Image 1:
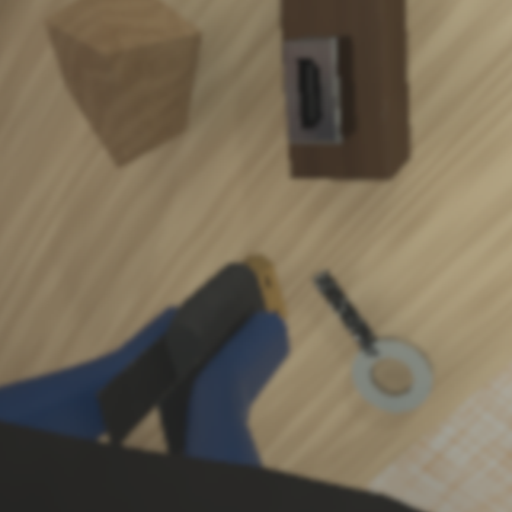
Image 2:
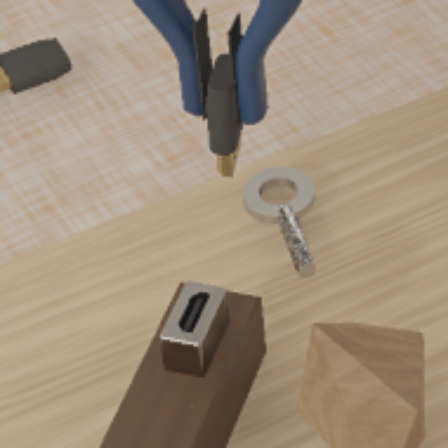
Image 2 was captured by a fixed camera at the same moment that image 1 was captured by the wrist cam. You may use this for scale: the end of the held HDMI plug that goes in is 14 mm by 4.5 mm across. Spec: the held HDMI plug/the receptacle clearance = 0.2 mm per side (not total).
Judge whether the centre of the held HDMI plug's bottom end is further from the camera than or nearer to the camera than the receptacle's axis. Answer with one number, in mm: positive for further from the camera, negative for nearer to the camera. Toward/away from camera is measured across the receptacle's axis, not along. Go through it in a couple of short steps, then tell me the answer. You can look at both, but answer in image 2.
Image 2: leading end at [229, 159], receptacle at [193, 311]
Image 1: leading end at [270, 290], receptacle at [309, 93]
Let g be the gap along the axis, d the offset away from image 2's camera, and s the offset to the right in image 2
s ≈ 13.8 mm
In image 2 it looks 38.0 mm out along the axis: 0.69 g + 0.72 d - 0.01 s = 38.0
In image 1 it looks 29.0 mm across the axis (down is positive): 1.0 d + 0.07 s = 29.0
Solving: g = 26.0 mm, d = 28.0 mm
=> 28.0
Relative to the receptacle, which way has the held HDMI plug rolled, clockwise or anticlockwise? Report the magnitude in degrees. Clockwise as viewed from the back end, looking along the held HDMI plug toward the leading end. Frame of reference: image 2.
anticlockwise, 8 degrees
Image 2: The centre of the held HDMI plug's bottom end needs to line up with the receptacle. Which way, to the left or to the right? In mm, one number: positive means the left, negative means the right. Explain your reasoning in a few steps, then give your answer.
Leading end at [229, 159], receptacle at [193, 311]
Gap along the axis ≈ 25.9 mm
Pushed straight in, it lands at [236, 230]
Its miss has a component of 51.9 px to the right
Scale that way ≈ 3.75 px/mm
Offset = 51.9 / 3.75 = 13.8 mm
=> 13.8
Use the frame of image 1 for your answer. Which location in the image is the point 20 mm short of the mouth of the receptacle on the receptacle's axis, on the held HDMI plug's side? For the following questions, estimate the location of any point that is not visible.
[271, 109]
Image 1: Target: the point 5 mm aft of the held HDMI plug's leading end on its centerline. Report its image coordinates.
[259, 301]
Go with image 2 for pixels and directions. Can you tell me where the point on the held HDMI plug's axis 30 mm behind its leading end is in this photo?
[223, 71]
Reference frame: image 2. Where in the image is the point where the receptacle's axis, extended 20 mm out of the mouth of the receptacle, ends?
[186, 256]
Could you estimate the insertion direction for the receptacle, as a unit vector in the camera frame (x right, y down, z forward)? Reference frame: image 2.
[0.04, 0.81, 0.58]
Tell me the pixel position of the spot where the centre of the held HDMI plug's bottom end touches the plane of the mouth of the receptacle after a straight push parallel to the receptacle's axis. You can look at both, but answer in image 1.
[315, 242]
